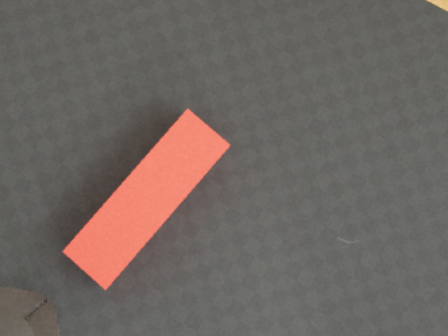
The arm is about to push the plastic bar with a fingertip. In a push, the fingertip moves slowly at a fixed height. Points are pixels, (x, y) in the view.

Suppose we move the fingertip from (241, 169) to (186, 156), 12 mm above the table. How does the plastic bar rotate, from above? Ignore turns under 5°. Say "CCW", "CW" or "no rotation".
CCW
